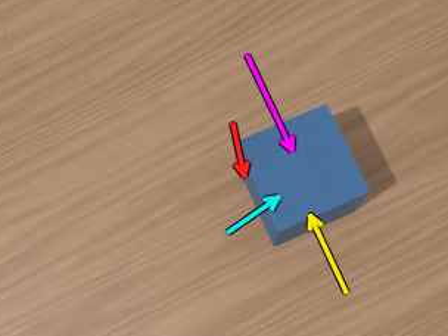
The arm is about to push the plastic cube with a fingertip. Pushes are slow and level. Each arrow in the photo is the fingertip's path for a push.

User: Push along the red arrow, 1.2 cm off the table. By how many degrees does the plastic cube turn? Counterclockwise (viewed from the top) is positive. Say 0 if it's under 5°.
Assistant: 33
